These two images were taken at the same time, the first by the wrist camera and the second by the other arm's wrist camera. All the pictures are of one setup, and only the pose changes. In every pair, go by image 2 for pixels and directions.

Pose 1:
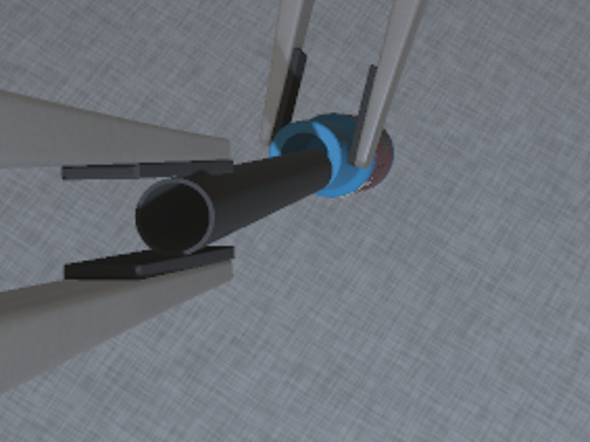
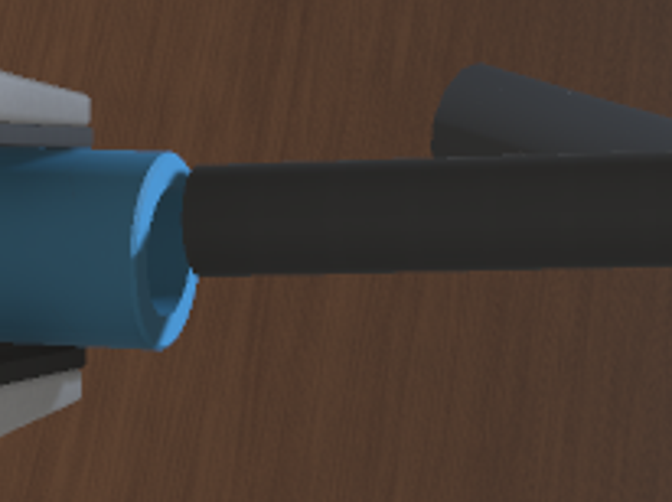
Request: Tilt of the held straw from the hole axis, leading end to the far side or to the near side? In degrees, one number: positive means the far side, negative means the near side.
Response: -0.4
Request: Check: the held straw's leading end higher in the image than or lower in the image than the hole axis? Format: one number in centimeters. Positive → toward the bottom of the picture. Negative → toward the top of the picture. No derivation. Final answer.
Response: -0.28
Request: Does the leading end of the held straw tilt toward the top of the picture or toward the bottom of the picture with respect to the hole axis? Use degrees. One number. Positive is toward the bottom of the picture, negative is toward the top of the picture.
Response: +3.7
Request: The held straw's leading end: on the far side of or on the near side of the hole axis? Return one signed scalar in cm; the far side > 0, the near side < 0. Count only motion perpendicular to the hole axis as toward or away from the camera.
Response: +0.26
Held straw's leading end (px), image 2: (200, 221)
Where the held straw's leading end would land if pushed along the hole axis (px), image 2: (181, 220)
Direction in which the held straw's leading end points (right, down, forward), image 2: [-0.99, 0.03, 0.11]
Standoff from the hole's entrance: 0.18 cm

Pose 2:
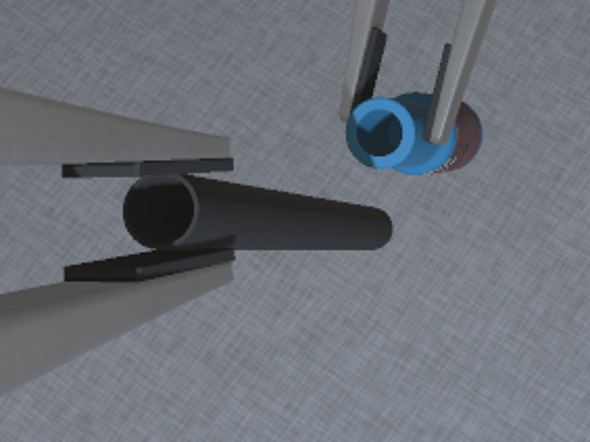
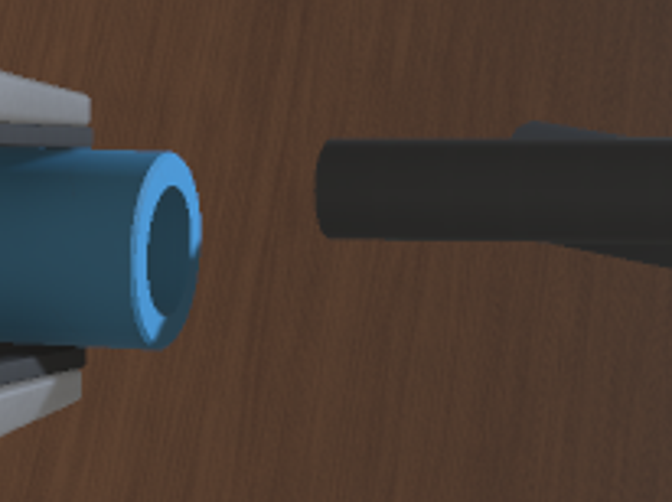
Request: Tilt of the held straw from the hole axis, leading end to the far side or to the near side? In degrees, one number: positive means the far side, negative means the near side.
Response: +6.2
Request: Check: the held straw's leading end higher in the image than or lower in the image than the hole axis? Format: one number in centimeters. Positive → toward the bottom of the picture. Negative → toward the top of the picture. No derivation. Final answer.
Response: -0.66
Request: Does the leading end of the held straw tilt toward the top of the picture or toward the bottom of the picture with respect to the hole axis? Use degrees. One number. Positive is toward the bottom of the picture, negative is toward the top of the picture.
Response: +1.8
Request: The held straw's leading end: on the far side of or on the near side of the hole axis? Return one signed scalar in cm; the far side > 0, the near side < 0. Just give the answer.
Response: +2.21
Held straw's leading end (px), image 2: (332, 189)
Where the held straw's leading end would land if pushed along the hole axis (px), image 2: (246, 185)
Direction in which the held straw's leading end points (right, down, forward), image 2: [-0.97, 0.00, 0.23]
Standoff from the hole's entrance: 0.91 cm

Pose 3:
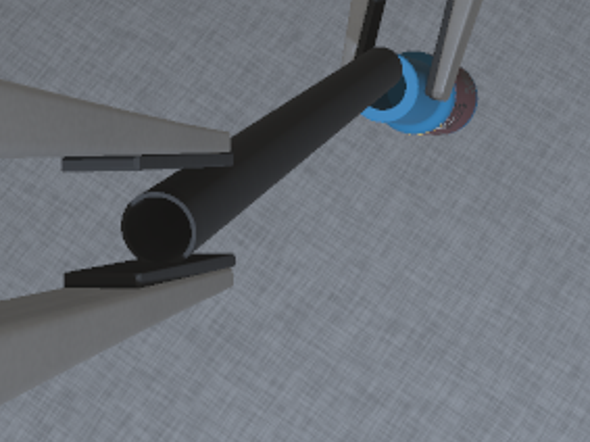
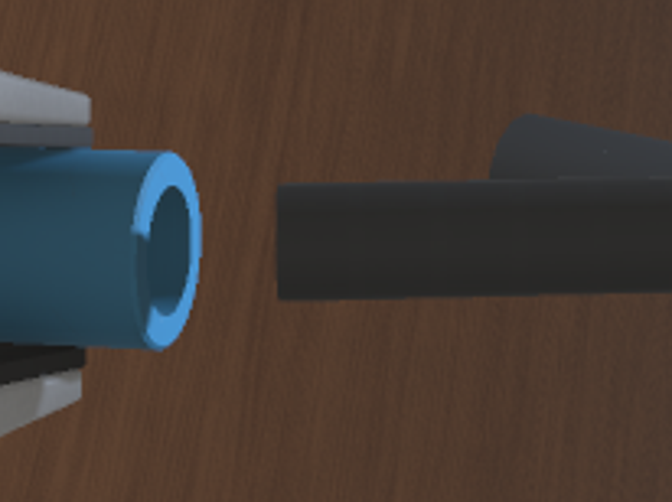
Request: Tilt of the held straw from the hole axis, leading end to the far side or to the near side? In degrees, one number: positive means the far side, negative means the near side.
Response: -12.6
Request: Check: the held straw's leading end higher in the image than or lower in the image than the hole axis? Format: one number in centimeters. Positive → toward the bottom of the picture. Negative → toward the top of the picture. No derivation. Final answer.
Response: -0.11
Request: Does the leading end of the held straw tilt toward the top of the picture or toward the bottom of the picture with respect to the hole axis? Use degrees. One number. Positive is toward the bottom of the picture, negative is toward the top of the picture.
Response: +3.7
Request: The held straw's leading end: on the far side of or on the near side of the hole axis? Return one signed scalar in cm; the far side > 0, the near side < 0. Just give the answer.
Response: -0.43
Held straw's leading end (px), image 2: (278, 242)
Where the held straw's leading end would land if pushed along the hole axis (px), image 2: (154, 237)
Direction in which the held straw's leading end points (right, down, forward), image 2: [-0.99, 0.01, -0.10]
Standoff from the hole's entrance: 1.13 cm

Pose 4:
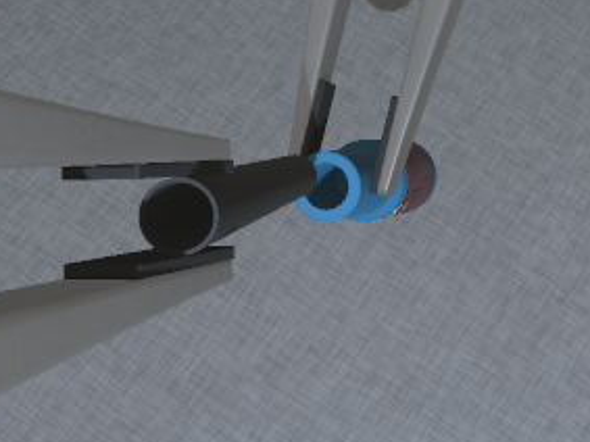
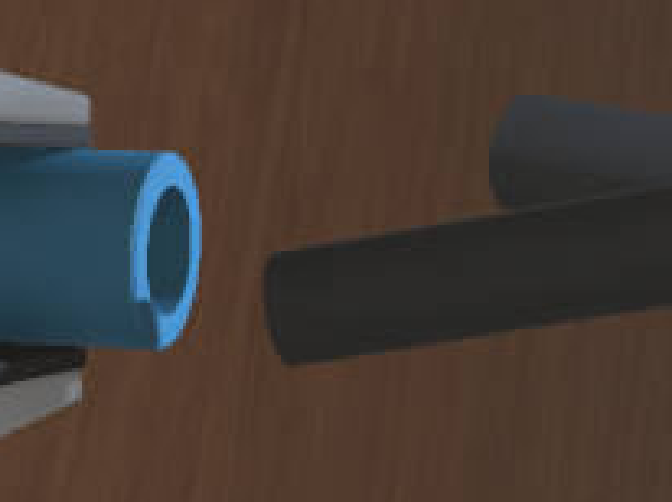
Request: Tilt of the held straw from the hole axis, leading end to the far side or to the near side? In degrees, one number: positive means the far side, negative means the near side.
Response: +3.1
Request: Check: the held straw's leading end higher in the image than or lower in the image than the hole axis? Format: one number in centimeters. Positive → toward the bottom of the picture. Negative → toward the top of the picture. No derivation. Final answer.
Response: +0.47
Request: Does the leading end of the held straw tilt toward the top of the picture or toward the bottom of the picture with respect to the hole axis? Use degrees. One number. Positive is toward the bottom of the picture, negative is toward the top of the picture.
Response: +11.7
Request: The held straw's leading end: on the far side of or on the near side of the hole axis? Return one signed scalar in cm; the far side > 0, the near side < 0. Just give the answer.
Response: -0.16
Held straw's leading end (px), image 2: (283, 309)
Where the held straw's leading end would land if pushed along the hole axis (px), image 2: (160, 303)
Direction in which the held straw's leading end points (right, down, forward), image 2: [-0.97, 0.17, 0.15]
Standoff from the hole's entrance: 1.13 cm

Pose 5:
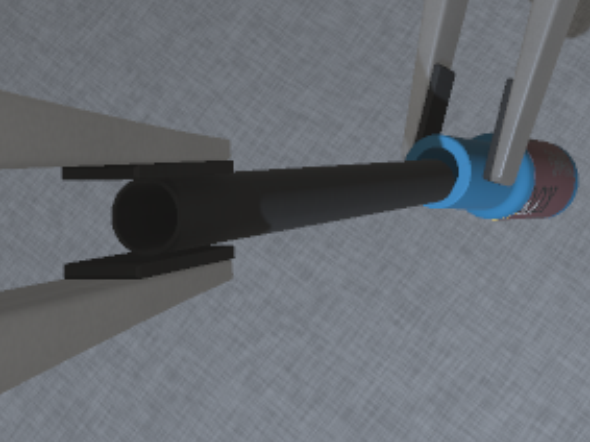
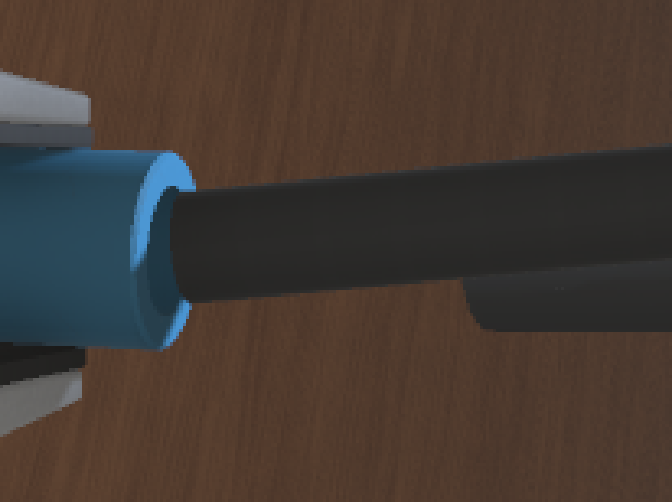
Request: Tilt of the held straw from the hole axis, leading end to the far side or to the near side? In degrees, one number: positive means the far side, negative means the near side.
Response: -1.6
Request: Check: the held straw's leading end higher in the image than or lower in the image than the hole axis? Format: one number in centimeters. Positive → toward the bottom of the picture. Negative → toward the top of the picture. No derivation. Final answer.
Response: -0.04
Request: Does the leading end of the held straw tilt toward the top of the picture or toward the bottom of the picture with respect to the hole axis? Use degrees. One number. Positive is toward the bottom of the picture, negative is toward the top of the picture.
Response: +7.7
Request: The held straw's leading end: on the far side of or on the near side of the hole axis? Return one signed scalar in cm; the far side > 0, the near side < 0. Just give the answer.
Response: +0.23
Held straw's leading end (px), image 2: (187, 247)
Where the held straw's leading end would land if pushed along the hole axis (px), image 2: (178, 247)
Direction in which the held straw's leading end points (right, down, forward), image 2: [-0.99, 0.10, 0.08]
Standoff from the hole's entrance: 0.09 cm
